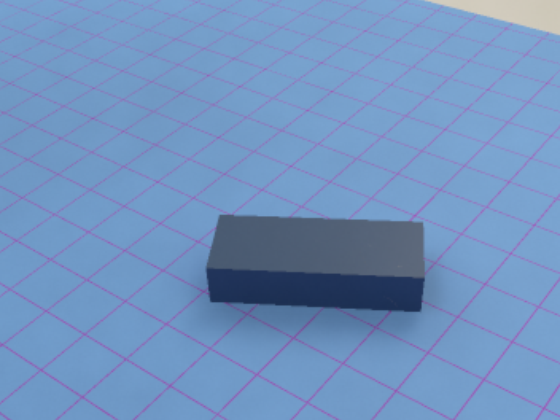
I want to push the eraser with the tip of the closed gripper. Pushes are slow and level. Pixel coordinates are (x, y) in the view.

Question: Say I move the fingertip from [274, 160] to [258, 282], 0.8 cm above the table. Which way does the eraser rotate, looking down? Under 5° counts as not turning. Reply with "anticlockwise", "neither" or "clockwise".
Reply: anticlockwise
